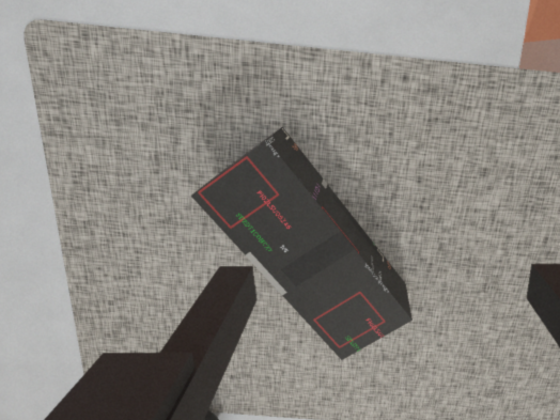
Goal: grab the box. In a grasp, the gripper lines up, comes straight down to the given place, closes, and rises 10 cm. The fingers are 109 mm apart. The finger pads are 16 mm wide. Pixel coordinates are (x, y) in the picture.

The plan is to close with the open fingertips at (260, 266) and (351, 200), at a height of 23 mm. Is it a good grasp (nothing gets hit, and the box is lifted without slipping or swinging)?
Yes.
